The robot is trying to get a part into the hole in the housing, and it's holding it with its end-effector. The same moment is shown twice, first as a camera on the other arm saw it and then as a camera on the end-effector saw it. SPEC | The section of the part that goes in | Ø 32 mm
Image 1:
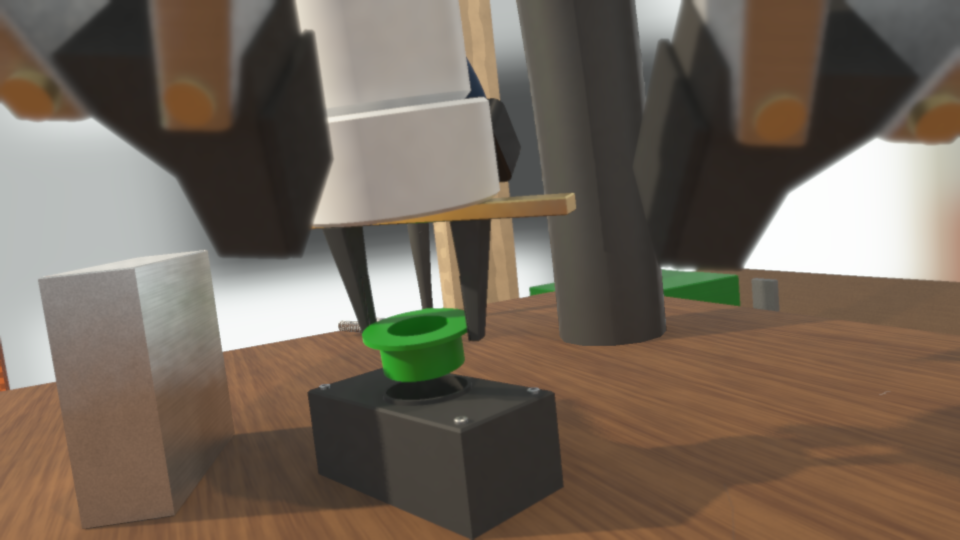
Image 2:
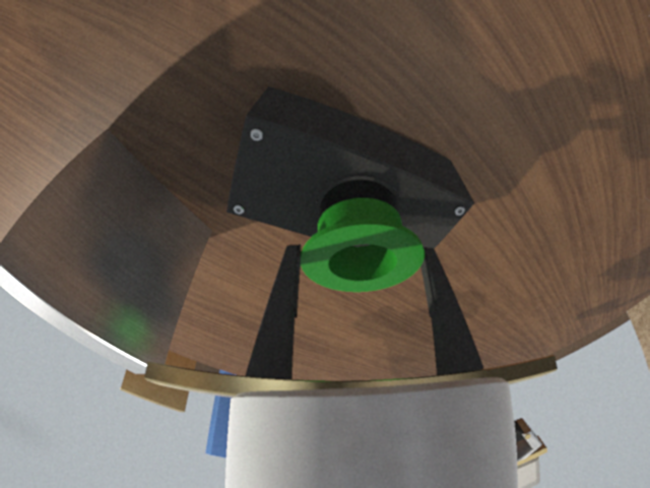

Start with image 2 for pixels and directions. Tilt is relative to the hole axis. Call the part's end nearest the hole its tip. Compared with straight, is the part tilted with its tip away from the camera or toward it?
It's tilted with its tip toward the camera.

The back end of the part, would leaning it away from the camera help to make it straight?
No

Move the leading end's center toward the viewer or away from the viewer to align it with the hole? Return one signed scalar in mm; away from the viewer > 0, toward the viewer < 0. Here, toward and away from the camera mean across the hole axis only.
0.0

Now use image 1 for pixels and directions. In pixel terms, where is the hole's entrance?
x=427, y=387

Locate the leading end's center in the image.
x=424, y=364

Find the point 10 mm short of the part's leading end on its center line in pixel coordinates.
x=420, y=340

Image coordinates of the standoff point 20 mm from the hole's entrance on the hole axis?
x=421, y=337

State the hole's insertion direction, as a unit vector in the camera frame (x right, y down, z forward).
[0.11, 0.99, 0.11]

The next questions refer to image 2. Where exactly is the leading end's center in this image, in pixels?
x=359, y=228

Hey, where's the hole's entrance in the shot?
x=359, y=212

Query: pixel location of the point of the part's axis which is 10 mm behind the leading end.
x=361, y=249

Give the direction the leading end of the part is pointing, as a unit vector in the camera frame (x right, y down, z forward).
[0.01, -0.81, 0.59]

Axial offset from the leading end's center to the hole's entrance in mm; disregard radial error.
9.0 mm

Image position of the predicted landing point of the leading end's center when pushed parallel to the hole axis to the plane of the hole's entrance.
x=358, y=212

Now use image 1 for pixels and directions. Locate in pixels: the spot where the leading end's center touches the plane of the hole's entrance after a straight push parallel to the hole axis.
x=427, y=387
